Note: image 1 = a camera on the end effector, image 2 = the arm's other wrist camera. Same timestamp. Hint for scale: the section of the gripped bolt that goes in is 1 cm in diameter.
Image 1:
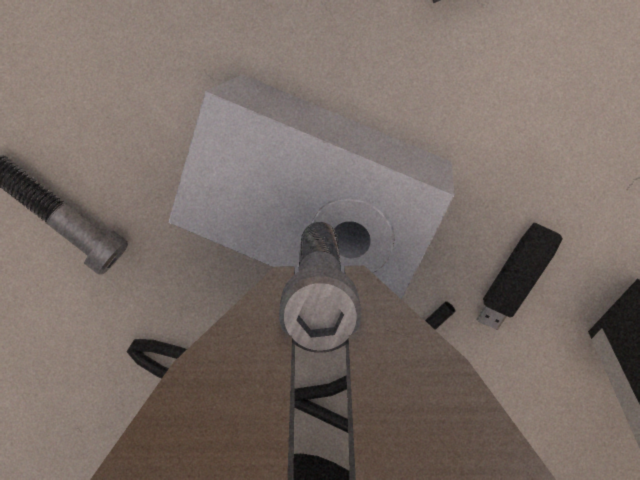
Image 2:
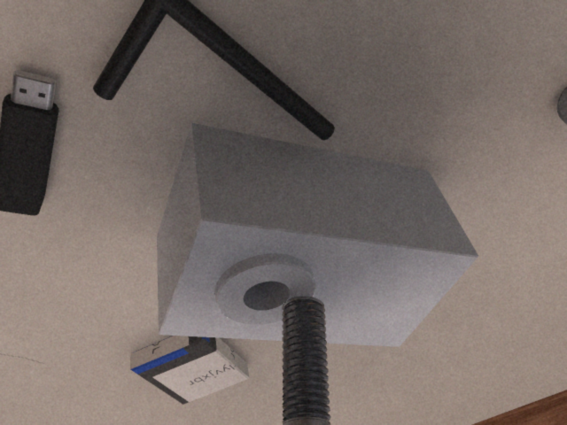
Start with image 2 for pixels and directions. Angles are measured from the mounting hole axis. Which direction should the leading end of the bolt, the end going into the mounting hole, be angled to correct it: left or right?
left

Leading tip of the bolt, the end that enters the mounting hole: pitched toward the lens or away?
Toward the lens

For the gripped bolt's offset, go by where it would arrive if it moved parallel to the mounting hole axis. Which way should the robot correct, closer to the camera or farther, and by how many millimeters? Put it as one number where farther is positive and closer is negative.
-2.3 mm

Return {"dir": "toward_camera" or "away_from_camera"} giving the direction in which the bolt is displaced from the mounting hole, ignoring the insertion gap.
{"dir": "away_from_camera"}

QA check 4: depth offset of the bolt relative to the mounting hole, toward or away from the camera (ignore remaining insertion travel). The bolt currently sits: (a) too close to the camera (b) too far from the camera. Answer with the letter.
b

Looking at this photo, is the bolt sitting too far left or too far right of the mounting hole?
It's sitting too far right.

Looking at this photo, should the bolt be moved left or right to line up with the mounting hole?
It should be moved left.

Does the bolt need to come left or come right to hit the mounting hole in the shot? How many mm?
Left, 7.8 mm
